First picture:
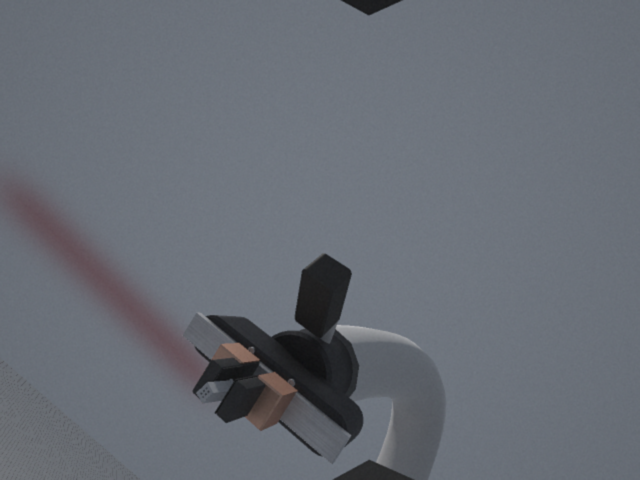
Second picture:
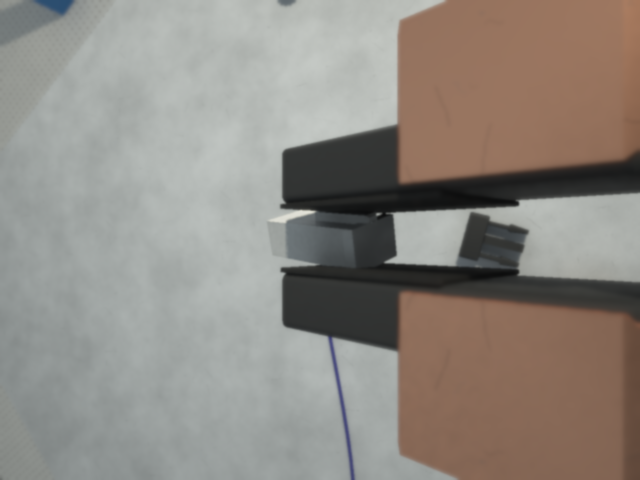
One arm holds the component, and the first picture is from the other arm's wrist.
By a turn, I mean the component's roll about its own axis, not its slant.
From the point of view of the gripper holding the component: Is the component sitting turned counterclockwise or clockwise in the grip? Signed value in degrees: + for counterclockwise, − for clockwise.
+16

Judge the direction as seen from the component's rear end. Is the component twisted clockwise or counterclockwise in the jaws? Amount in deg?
Counterclockwise, 16°

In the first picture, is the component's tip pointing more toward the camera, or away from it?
Toward

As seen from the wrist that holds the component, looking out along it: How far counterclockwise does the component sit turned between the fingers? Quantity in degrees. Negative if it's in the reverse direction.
+16
